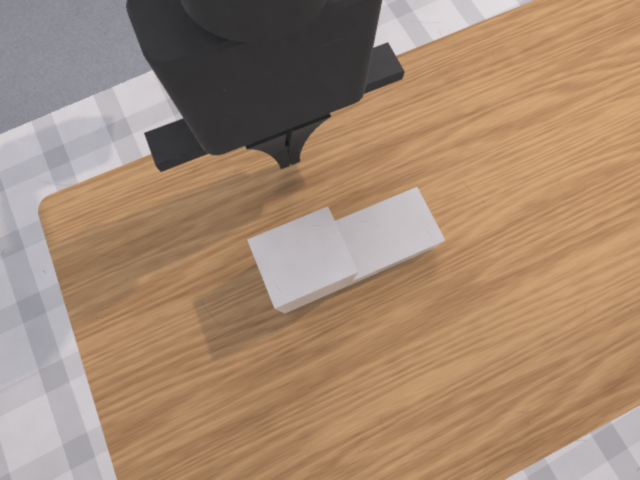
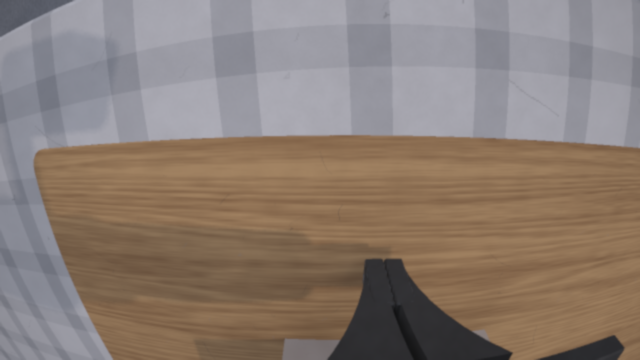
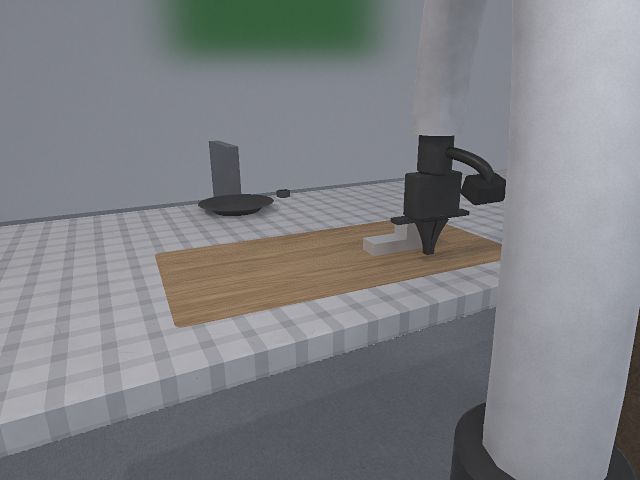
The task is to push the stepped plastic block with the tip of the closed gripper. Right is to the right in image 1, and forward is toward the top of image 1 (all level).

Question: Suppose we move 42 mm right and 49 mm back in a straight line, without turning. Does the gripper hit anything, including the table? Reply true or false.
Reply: true
